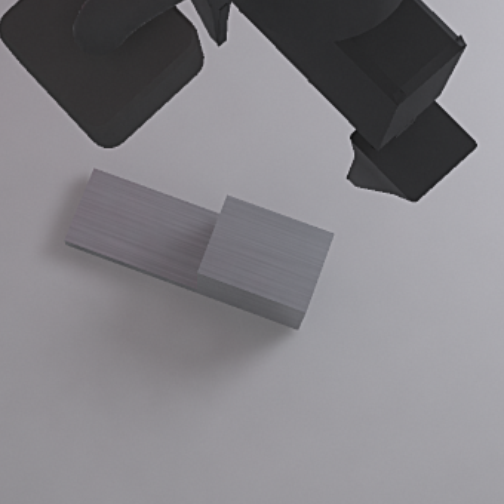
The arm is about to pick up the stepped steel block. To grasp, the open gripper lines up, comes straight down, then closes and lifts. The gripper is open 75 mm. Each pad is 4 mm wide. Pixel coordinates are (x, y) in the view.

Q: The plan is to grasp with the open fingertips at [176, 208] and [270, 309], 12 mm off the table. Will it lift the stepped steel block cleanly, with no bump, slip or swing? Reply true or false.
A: false
